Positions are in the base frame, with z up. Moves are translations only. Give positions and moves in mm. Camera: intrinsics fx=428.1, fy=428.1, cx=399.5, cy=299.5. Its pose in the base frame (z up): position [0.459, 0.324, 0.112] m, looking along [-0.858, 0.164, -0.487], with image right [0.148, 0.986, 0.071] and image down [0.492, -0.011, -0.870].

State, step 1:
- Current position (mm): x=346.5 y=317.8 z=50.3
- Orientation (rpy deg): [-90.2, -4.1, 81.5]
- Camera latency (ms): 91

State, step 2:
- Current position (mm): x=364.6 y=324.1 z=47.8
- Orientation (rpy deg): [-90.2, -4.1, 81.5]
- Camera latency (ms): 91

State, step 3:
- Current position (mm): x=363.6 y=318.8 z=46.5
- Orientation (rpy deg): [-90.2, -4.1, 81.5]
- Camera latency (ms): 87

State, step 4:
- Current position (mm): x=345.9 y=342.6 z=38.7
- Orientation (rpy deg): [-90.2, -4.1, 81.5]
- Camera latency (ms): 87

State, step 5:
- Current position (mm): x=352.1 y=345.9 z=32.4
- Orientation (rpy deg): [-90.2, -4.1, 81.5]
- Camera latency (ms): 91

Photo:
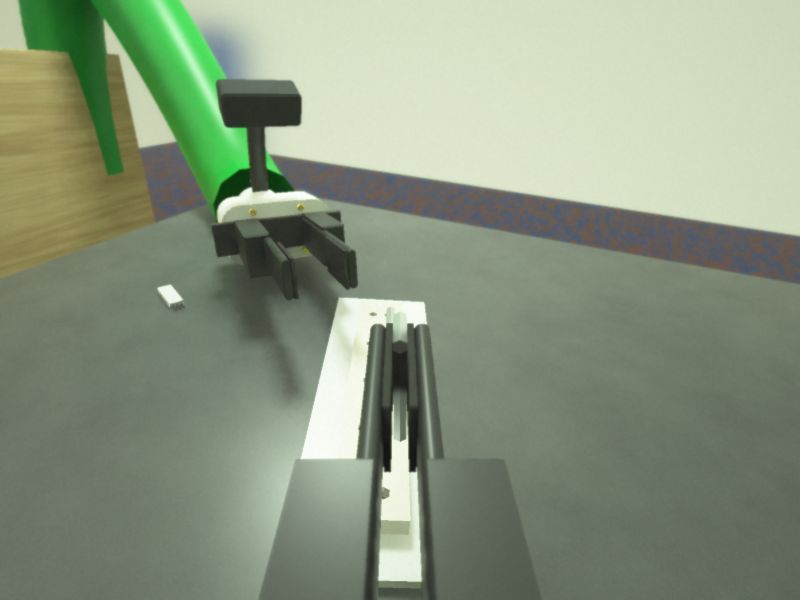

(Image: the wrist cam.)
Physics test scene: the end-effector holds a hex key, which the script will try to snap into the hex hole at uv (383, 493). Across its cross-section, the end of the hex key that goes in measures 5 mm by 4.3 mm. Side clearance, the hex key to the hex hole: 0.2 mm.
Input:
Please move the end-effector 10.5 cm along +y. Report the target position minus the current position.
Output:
x=0.0 y=105.0 z=0.0

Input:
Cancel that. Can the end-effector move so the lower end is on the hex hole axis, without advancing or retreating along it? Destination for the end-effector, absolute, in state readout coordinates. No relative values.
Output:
x=351.2 y=341.9 z=32.4
